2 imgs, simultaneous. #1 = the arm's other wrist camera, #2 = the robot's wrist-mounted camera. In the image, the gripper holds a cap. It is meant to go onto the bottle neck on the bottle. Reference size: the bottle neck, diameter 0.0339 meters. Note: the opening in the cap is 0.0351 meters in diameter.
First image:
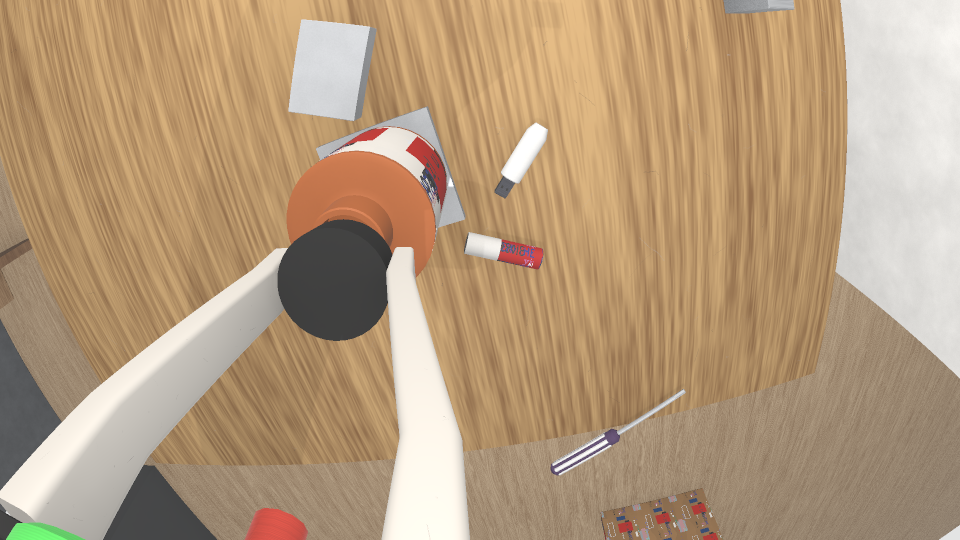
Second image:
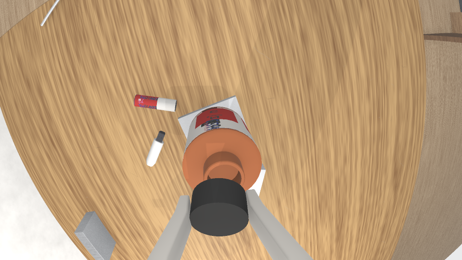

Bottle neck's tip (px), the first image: [346, 246]
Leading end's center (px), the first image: [344, 270]
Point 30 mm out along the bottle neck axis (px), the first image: [325, 278]
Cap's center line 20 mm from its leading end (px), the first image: [332, 285]
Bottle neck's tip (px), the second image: [224, 179]
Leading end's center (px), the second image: [219, 197]
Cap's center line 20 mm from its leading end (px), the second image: [219, 219]
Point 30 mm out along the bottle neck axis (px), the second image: [227, 202]
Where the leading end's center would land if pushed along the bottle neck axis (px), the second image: [217, 180]
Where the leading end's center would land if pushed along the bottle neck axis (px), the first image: [359, 246]
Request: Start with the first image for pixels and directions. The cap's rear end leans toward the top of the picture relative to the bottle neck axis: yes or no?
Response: Yes
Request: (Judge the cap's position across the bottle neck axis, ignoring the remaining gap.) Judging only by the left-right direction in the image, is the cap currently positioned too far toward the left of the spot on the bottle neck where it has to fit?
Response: No
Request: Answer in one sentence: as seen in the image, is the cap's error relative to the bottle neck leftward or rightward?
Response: Its error is rightward.
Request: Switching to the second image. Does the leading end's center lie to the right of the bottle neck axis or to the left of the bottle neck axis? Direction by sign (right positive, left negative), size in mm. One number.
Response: -6
